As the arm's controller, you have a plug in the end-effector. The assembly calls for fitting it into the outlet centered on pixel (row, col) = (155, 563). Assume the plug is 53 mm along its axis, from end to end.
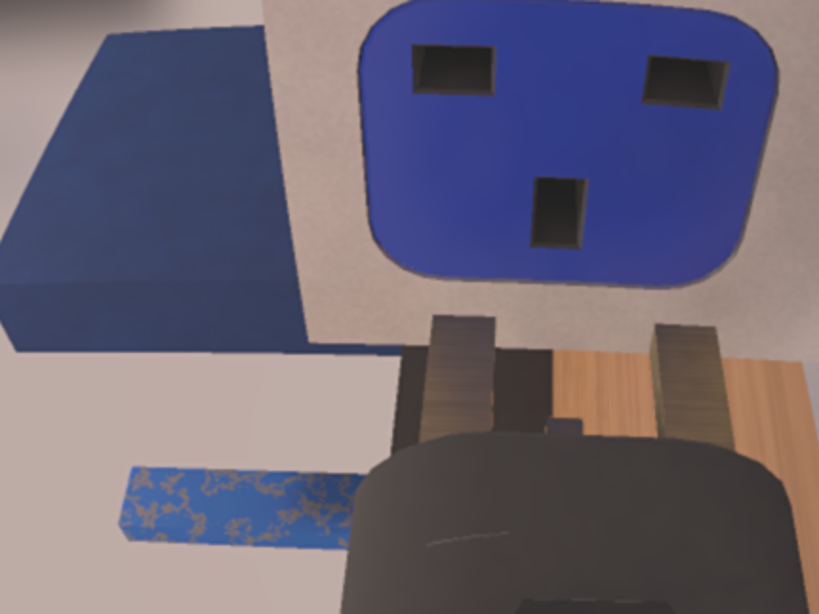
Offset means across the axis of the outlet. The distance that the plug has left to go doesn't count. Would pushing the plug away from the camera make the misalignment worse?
Yes
